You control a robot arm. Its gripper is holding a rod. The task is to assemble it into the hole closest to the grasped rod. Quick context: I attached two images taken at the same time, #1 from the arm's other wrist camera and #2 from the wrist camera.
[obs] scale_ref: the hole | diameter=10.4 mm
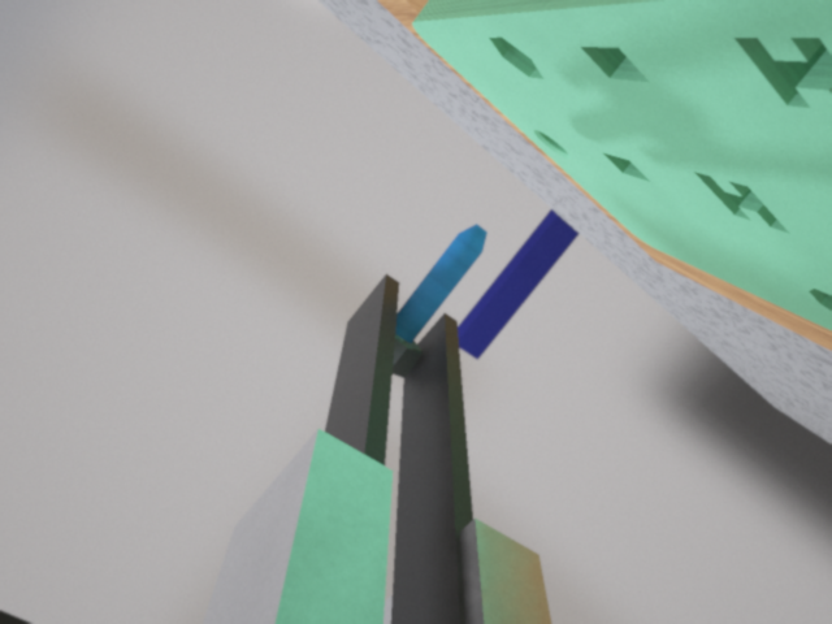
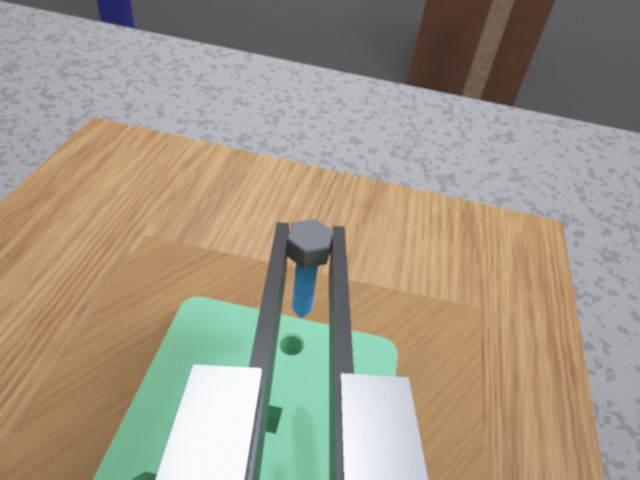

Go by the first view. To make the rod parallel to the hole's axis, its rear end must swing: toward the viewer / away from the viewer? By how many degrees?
1° away
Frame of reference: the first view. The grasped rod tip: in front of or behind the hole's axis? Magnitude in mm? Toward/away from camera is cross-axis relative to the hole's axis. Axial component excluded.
5.3 mm in front
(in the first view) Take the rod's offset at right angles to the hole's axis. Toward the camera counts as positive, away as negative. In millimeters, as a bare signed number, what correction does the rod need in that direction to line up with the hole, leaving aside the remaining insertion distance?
-5.3
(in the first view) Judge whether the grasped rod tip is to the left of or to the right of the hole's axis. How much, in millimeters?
0.9 mm left
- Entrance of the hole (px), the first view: (551, 144)
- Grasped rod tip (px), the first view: (481, 228)
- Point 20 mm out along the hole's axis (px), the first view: (504, 205)
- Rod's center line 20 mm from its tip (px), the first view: (435, 288)
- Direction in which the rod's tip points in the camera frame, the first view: [0.61, -0.79, -0.11]
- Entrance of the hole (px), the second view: (291, 344)
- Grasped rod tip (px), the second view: (301, 313)
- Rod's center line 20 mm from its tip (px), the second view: (305, 281)
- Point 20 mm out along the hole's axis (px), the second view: (294, 316)
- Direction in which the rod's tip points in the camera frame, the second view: [-0.10, 0.70, 0.71]
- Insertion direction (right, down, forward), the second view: [-0.10, 0.71, 0.70]
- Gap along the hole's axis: 28.6 mm
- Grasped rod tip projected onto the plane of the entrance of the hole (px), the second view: (296, 354)
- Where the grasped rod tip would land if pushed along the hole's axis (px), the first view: (551, 139)
